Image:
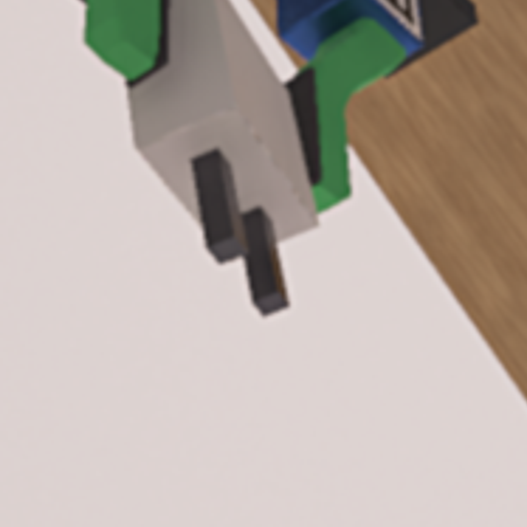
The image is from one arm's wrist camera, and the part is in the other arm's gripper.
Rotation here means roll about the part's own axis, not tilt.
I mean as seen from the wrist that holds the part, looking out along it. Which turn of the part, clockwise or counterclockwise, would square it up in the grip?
clockwise

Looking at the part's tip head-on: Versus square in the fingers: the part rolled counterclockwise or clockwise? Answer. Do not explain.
clockwise

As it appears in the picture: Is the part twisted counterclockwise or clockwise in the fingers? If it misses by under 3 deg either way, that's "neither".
clockwise
